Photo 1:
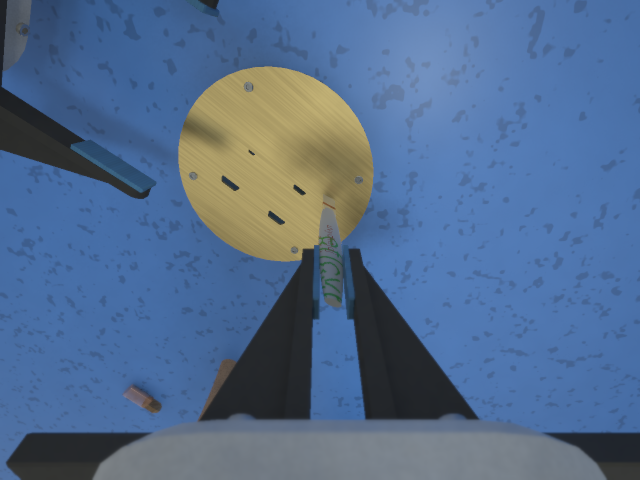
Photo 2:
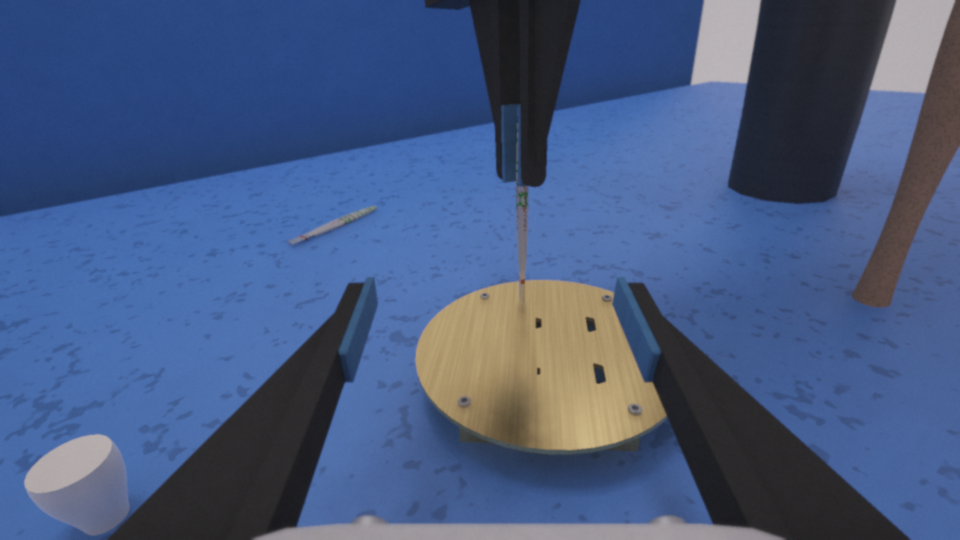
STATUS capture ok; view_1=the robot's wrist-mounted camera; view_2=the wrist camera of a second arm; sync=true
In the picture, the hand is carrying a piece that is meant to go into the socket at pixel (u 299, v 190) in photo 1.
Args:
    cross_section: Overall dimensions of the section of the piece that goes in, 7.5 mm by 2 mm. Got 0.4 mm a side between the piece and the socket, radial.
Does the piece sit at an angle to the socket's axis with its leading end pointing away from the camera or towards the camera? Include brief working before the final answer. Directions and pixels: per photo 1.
Leading end at (327, 198)
50 mm back along its center line: (330, 248)
If it were straight, that would be at (319, 240)
The difference has a component of 4.6 px away from the camera
At about 2.12 px/mm, that's 4.6 / 2.12 = 2.2 mm
Its rear end leans asin(2.2 / 50) = 3° that way, so its leading end points towards the camera
Answer: Towards
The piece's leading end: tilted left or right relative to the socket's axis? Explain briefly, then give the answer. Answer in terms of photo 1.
Leading end at (327, 198)
50 mm back along its center line: (330, 248)
If it were straight, that would be at (319, 240)
The difference has a component of 13.3 px right
At about 2.41 px/mm, that's 13.3 / 2.41 = 5.5 mm
Its rear end leans asin(5.5 / 50) = 6° that way, so its leading end points left
Answer: Left
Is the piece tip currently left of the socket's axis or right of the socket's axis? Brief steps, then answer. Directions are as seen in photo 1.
Leading end at (327, 198), socket at (299, 190)
Gap along the axis ≈ 2.2 mm
Pushed straight in, it lands at (328, 196)
Its miss has a component of 29.7 px right
Scale that way ≈ 1.81 px/mm
Offset = 29.7 / 1.81 = 16.4 mm
Answer: Right
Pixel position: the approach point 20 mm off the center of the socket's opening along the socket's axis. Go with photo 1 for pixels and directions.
(293, 203)
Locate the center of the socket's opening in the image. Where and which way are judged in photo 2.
(538, 322)
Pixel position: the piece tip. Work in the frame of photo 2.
(522, 300)
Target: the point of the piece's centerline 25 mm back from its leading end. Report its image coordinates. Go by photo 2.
(522, 250)
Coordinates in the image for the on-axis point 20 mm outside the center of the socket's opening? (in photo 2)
(539, 283)
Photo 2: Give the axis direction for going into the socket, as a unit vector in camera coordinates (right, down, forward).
[0.05, 0.88, 0.47]
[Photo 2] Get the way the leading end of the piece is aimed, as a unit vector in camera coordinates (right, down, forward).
[0.03, 0.93, 0.36]
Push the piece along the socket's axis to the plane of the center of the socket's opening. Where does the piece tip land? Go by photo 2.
(522, 304)
